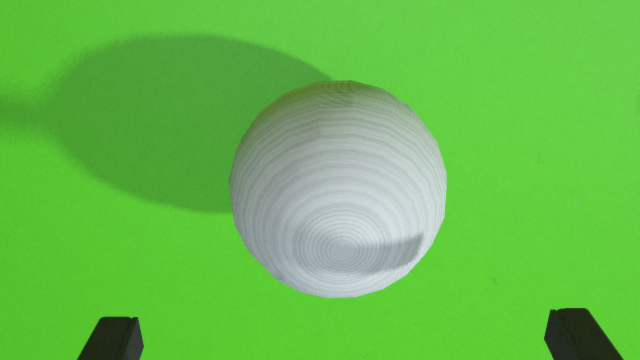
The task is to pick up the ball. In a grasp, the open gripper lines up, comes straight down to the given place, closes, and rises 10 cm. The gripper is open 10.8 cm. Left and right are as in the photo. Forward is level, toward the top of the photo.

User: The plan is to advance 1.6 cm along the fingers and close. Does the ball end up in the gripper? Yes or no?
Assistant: No
